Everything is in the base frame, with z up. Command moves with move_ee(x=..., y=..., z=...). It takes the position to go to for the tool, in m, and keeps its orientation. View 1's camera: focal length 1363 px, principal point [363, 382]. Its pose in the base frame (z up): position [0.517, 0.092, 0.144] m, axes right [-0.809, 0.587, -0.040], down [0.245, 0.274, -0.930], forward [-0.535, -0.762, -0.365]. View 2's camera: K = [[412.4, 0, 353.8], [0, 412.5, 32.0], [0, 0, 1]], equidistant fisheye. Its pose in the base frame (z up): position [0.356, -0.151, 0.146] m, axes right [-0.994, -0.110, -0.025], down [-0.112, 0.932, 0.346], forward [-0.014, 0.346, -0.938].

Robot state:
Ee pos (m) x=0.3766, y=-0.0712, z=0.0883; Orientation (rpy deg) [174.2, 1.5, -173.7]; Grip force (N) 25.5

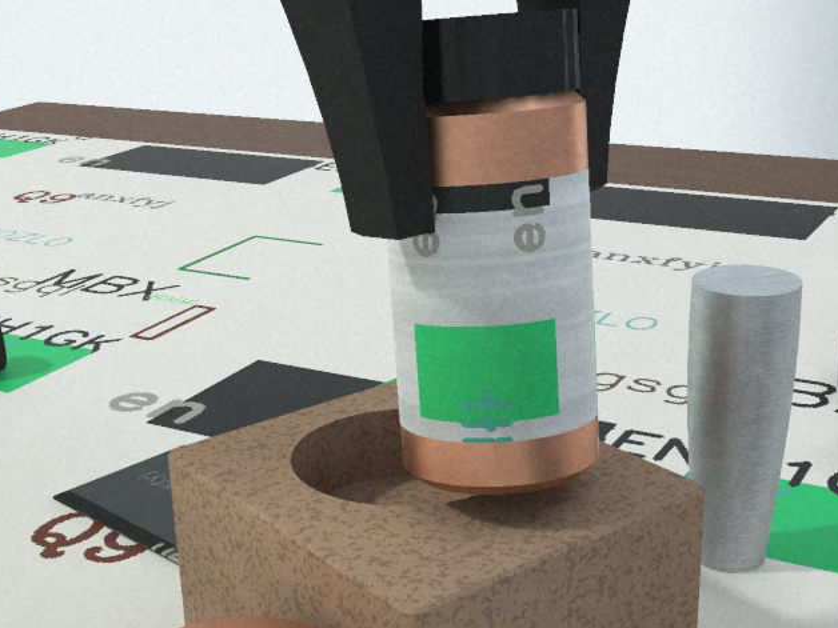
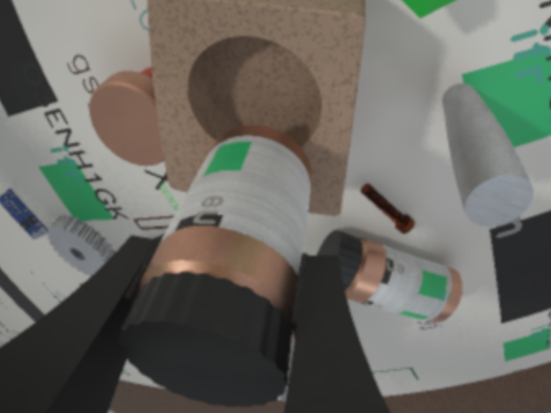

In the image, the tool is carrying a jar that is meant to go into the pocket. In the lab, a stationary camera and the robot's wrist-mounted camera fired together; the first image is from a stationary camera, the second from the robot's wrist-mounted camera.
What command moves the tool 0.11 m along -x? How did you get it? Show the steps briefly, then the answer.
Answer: Now at x=0.3766, y=-0.0712, z=0.0883
Move by x=-0.1100, y=0.0000, z=0.0000
x: 0.3766 - 0.1100 = 0.2666
y: -0.0712 + 0.0000 = -0.0712
z: 0.0883 + 0.0000 = 0.0883
Answer: move_ee(x=0.2666, y=-0.0712, z=0.0883)
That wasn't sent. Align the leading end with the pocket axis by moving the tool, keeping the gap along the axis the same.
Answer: move_ee(x=0.3799, y=-0.0930, z=0.0883)
